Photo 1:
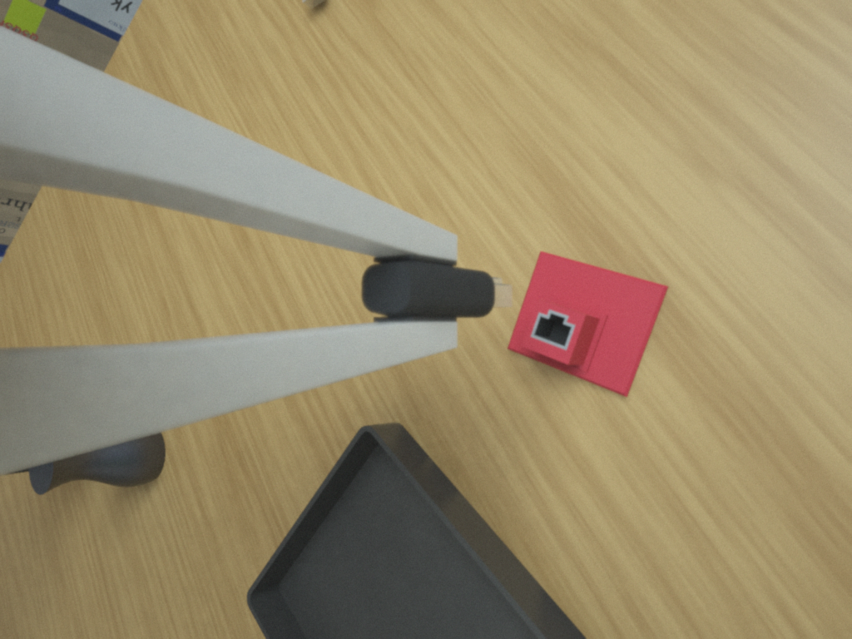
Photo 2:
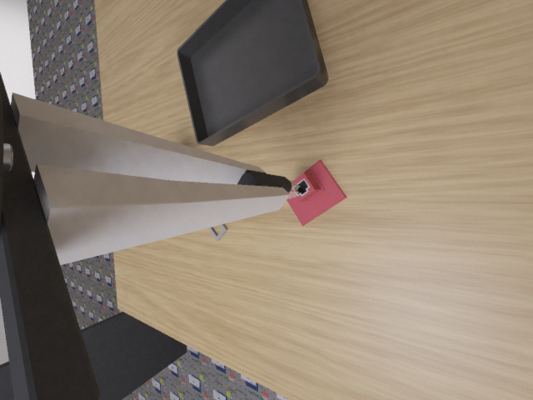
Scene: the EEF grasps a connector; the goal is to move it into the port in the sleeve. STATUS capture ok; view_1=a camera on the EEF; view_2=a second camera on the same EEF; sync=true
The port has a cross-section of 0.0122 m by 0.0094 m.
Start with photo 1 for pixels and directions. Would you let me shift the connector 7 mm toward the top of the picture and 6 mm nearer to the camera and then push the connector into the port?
No. That move goes the wrong way. Tilt the connector's tail end 4 degrees toward the top of the picture, pivoting on its leading end. Roll it 19 degrees clockwise, as seen from its tail end. Move the connector 7 mm toward the bottom of the picture and 6 mm nearer to the camera. Then slide it straight in.
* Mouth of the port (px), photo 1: (552, 331)
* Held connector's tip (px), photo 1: (495, 296)
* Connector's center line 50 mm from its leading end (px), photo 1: (391, 288)
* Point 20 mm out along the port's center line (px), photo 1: (529, 327)
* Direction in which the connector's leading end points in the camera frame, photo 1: [0.59, 0.00, 0.81]
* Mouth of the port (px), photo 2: (300, 187)
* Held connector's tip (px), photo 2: (292, 190)
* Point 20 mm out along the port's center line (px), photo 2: (290, 188)
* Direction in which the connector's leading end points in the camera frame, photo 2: [0.59, 0.00, 0.81]
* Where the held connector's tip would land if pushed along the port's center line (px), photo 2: (311, 188)
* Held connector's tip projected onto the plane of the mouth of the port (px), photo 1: (540, 307)
